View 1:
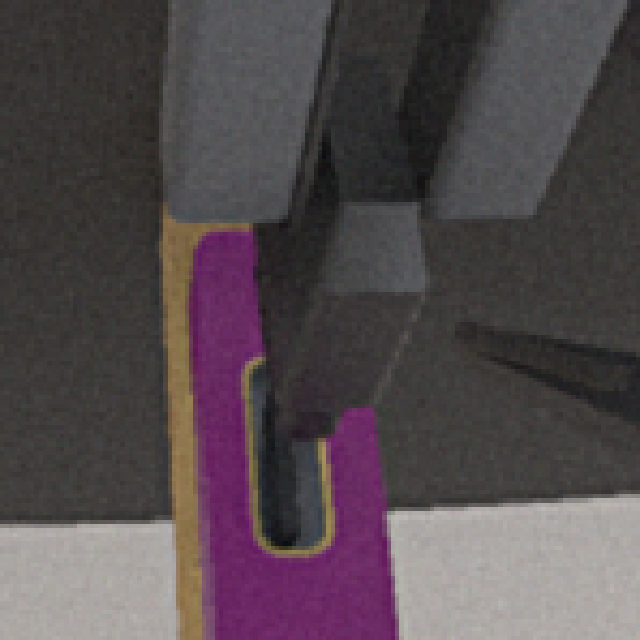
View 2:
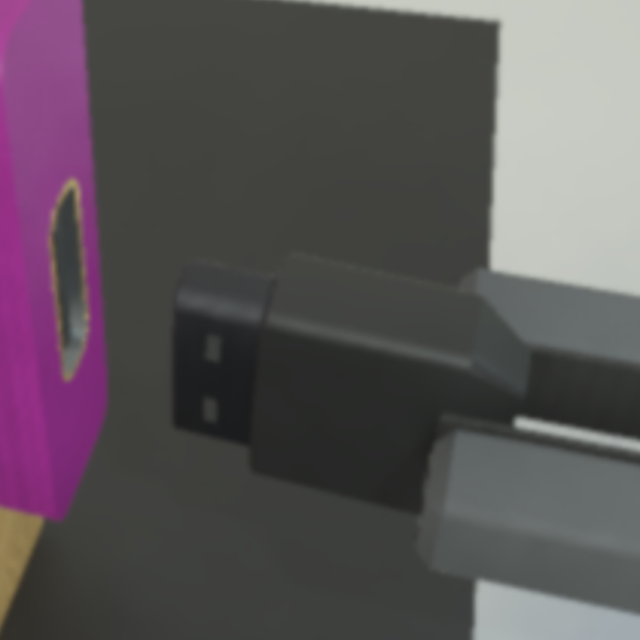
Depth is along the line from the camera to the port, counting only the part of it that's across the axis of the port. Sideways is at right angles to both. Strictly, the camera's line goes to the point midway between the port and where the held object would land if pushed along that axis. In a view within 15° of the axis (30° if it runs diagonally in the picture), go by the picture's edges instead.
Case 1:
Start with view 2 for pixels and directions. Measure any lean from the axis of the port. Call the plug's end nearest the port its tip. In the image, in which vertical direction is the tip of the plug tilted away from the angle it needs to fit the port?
Up

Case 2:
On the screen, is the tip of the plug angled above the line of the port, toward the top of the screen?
Yes

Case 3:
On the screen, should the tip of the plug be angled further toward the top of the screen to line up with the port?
No

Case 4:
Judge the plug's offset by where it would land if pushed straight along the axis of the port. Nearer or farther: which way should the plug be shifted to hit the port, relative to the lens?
Nearer

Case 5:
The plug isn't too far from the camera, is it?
Yes, it is.

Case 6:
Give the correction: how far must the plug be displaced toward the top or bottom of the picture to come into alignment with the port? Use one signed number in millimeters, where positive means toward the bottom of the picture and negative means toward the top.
-4.5 mm

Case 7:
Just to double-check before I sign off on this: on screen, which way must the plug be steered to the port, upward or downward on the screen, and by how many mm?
Upward, 4.5 mm

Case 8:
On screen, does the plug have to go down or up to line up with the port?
Up
